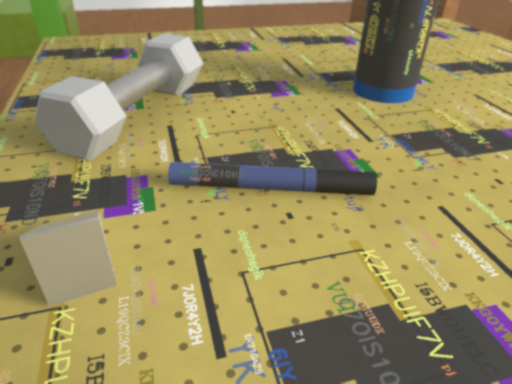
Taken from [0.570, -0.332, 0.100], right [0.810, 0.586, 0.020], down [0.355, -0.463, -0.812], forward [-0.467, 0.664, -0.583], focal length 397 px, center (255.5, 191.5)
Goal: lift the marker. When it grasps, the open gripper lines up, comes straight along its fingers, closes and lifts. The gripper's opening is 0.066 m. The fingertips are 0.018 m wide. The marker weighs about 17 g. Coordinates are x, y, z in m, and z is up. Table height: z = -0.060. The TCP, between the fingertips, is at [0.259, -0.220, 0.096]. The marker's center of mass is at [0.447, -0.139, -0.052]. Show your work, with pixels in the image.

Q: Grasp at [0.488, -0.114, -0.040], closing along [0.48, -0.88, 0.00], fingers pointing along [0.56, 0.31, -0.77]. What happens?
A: Open fingertips: [347, 196] and [342, 143]
Their height above the table: 0.020 m
Way in: clear.
The fingers overlap it by 0.002 m from their tips.
They meet a corner or a slope.
That's too steep for friction to hold.
Answer: It slips out as the fingers close.
